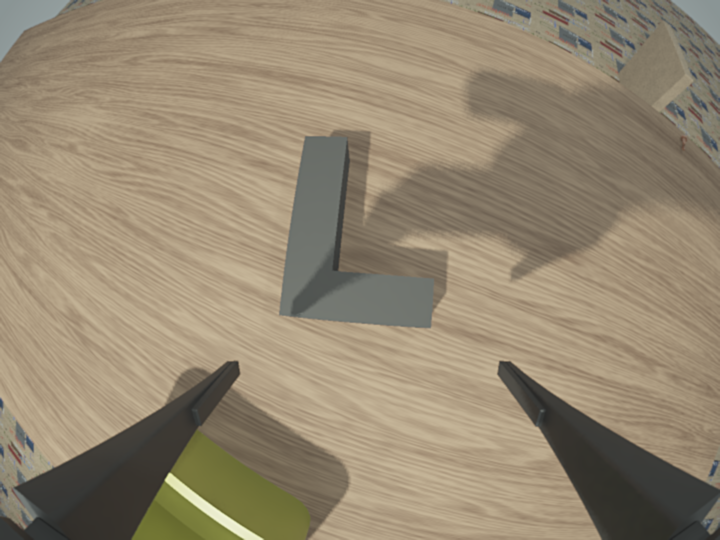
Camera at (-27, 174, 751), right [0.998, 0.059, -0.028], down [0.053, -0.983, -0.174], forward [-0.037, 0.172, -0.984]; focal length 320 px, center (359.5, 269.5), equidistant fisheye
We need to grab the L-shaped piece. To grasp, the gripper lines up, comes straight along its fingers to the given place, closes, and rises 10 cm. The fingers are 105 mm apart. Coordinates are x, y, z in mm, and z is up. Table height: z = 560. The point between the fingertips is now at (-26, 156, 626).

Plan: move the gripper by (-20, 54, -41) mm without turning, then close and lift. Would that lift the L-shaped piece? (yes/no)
yes

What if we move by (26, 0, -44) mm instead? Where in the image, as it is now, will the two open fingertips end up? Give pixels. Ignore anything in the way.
(317, 362) and (508, 357)

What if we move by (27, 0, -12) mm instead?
(308, 371) and (539, 362)

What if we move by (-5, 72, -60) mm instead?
(281, 236) and (452, 236)

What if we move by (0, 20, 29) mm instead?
(210, 316) and (532, 316)
